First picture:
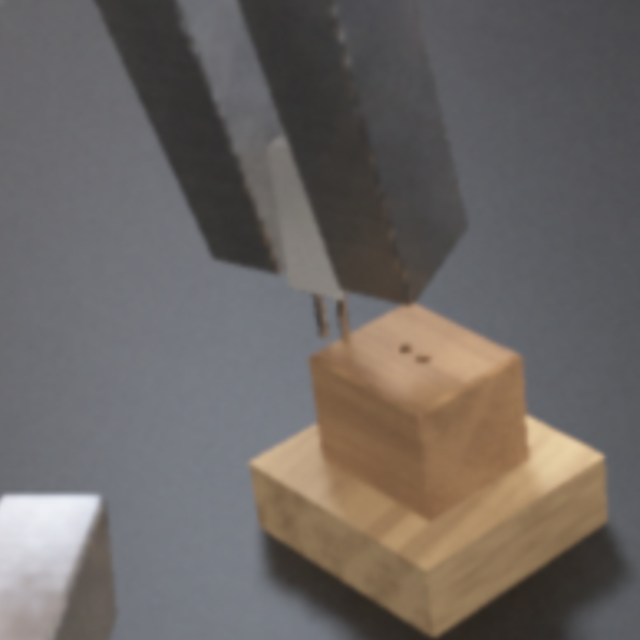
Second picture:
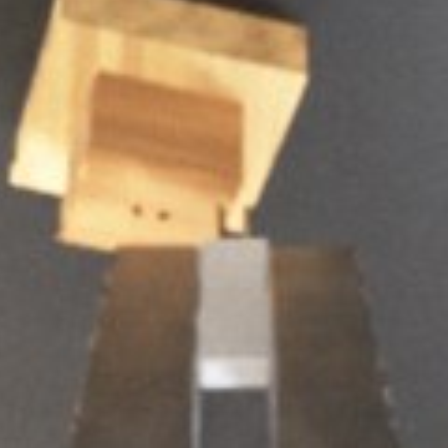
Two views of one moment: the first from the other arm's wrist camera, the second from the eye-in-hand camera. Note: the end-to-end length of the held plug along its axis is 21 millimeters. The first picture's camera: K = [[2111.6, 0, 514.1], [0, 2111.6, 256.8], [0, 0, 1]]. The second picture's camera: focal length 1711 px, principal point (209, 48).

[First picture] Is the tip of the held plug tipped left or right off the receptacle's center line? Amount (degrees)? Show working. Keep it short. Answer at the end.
Tip at (335, 338)
10 mm back along its center line: (321, 247)
If it were straight, that would be at (323, 246)
The difference has a component of 2.2 px left
At about 10.84 px/mm, that's 2.2 / 10.84 = 0.2 mm
Its tail end leans asin(0.2 / 10) = 1° that way, so its tip points right
So: 1° right
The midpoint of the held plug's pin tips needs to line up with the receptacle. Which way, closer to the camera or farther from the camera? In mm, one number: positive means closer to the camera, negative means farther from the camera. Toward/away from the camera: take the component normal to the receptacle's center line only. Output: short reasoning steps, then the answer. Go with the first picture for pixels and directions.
The first picture: tip at (335, 338), receptacle at (414, 353)
The second picture: tip at (234, 209), receptacle at (149, 213)
Let g be the gap along the axis, d the offset away from the first picture's camera, and s the offset to the right in the first picture
s ≈ -7.2 mm
In the first picture it looks 2.3 mm out along the axis: 0.85 g + 0.53 d + 0.01 s = 2.3
In the second picture it looks 8.2 mm across the axis (right is positive): 0.65 d - 0.76 s = 8.2
Solving: g = 0.2 mm, d = 4.2 mm
So: 4.2
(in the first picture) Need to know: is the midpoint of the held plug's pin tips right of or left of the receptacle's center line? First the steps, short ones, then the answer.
Tip at (335, 338), receptacle at (414, 353)
Gap along the axis ≈ 0.2 mm
Pushed straight in, it lands at (335, 339)
Its miss has a component of 76.8 px left
Scale that way ≈ 10.63 px/mm
Offset = 76.8 / 10.63 = 7.2 mm
So: Left
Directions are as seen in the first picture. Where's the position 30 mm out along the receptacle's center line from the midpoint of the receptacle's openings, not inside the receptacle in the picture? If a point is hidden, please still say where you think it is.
(383, 61)
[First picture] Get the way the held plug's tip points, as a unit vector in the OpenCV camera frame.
[0.08, 0.85, 0.51]
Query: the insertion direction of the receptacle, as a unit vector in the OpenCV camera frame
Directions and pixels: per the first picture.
[0.06, 0.86, 0.50]
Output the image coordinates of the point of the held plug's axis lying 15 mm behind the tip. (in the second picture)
(234, 322)
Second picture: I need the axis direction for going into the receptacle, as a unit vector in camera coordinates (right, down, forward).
[0.02, -0.63, 0.77]
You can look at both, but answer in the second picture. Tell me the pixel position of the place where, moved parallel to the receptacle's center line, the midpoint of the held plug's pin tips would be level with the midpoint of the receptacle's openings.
(234, 207)
